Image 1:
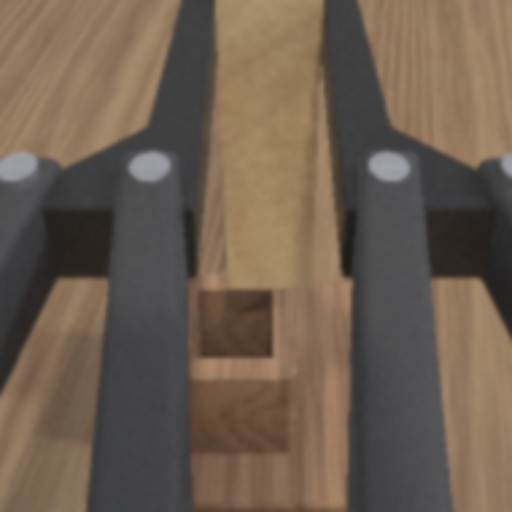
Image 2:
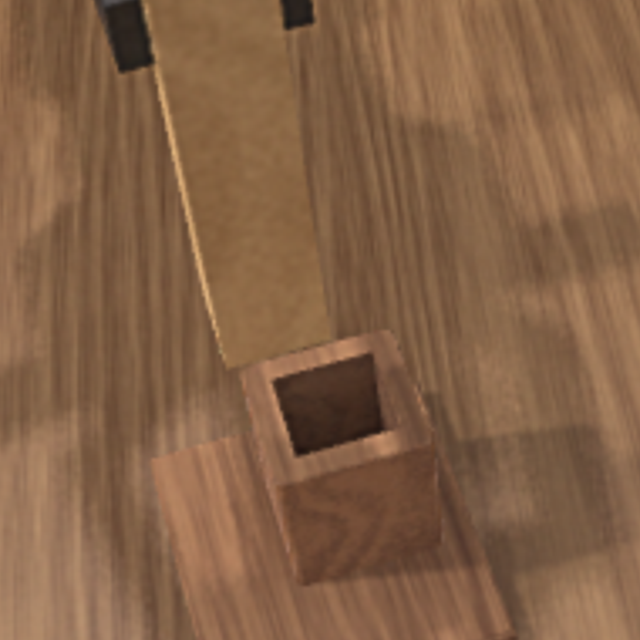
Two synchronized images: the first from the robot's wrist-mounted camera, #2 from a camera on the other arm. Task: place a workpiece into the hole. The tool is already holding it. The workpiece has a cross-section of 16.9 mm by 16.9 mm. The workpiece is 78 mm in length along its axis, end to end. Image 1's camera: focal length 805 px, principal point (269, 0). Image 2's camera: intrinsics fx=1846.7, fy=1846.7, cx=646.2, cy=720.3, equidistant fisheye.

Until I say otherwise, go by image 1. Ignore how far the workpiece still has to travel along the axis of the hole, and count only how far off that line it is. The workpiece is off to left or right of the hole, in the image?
Right
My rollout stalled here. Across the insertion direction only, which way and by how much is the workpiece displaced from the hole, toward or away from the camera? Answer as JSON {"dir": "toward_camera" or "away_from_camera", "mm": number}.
{"dir": "toward_camera", "mm": 1.2}
